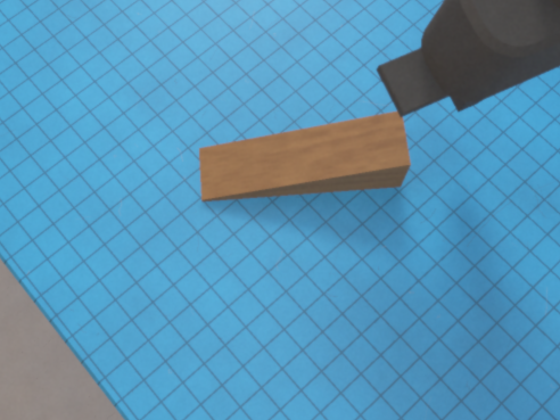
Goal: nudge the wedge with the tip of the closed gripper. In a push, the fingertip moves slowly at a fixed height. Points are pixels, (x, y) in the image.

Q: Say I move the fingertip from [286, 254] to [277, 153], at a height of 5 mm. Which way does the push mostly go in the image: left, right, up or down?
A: up

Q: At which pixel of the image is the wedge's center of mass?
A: [327, 158]

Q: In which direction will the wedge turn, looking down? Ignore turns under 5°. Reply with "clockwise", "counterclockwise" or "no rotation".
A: clockwise
